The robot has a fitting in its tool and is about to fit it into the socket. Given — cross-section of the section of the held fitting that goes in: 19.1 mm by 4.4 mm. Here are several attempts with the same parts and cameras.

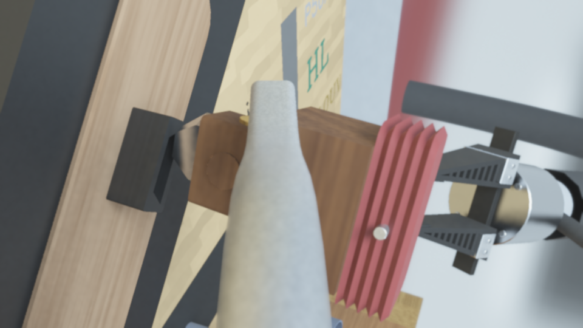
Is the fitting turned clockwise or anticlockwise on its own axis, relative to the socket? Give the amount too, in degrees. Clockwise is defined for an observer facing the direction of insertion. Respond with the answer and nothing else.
Anticlockwise, 19°
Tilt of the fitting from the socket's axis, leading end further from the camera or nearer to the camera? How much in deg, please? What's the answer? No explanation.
Further, 1°
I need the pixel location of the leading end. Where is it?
[176, 144]
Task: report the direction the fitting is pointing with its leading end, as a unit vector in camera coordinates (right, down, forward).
[-0.90, -0.29, 0.32]

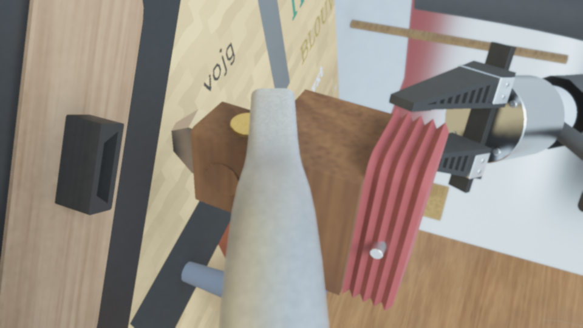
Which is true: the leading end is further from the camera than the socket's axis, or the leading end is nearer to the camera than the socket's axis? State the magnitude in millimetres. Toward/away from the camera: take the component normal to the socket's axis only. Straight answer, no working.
Nearer, 2 mm
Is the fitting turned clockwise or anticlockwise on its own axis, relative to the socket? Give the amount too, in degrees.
Anticlockwise, 29°
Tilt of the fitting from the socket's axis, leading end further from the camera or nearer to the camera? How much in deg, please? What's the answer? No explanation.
Nearer, 1°
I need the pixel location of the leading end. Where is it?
[174, 139]
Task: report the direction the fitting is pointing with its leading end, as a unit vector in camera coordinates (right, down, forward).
[-0.91, -0.30, 0.29]

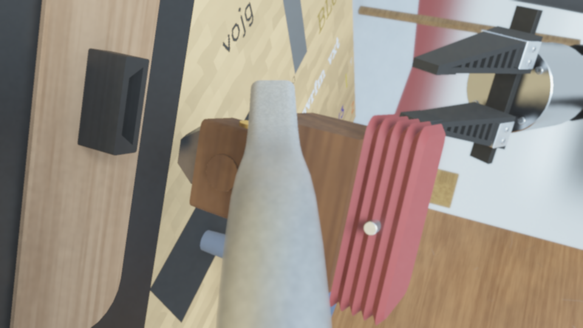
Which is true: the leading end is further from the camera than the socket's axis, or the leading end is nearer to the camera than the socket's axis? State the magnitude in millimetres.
Further, 9 mm
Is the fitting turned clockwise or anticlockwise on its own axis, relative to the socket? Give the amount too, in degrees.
Anticlockwise, 1°
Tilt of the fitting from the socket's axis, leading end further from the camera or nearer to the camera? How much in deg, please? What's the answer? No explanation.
Further, 7°
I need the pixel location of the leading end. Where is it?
[181, 150]
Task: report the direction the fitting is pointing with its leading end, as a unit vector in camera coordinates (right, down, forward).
[-0.87, -0.25, 0.42]

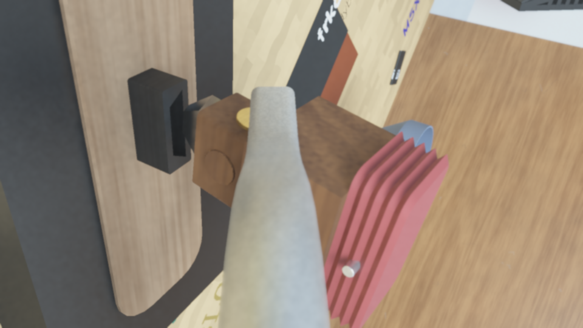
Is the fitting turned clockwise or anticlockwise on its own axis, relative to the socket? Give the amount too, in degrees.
0°
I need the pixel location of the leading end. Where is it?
[185, 120]
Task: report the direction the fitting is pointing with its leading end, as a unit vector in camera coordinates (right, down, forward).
[-0.80, -0.47, 0.37]

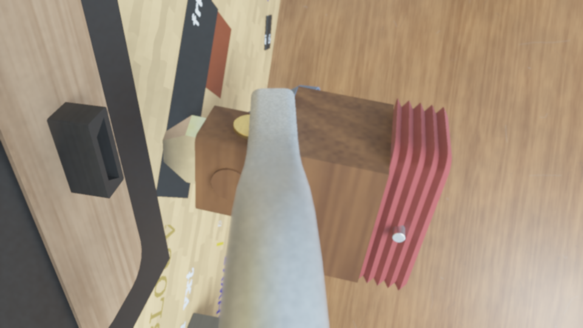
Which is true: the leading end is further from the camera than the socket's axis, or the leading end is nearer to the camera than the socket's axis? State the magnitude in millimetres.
Nearer, 10 mm
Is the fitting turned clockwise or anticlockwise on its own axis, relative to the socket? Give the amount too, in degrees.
Clockwise, 1°
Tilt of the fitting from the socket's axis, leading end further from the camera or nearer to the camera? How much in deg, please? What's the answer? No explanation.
Nearer, 4°
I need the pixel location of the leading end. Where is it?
[164, 148]
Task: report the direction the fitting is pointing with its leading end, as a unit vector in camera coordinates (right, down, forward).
[-0.98, -0.20, 0.09]

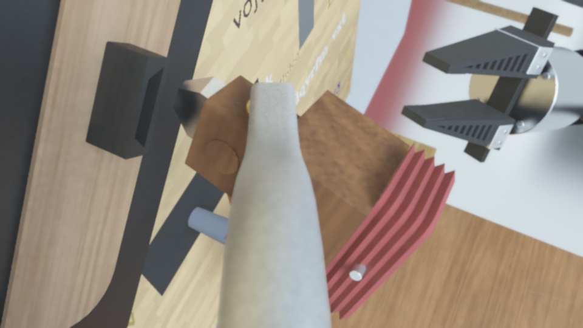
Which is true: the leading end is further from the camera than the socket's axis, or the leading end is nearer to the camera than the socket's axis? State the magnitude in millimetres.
Further, 4 mm
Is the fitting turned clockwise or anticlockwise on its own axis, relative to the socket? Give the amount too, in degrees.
Anticlockwise, 25°
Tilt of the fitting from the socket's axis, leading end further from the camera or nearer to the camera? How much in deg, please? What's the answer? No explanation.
Nearer, 7°
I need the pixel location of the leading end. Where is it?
[178, 96]
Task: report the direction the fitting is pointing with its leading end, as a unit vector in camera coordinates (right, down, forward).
[-0.81, -0.57, 0.12]

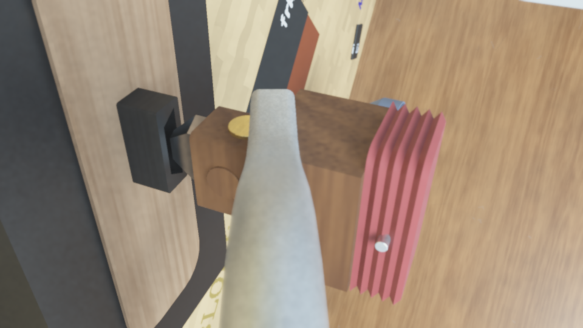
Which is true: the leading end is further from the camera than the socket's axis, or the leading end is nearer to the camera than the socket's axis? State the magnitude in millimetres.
0 mm
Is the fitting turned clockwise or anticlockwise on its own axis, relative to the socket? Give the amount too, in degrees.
0°
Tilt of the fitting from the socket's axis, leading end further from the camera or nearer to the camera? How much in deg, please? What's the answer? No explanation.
0°
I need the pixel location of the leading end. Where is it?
[173, 146]
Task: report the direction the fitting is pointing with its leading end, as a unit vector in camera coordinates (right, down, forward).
[-0.92, -0.24, 0.30]

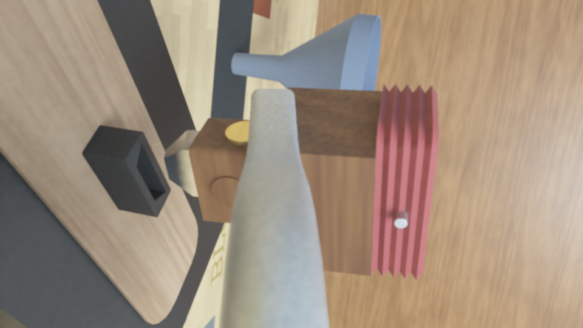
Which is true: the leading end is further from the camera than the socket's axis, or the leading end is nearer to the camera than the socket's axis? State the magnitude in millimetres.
Further, 1 mm
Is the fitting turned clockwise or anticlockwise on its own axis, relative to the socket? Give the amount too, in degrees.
Clockwise, 17°
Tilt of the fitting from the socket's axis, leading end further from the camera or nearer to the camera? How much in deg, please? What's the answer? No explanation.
Nearer, 1°
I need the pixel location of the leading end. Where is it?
[168, 166]
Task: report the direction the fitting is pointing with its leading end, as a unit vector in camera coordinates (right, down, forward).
[-0.98, -0.07, 0.20]
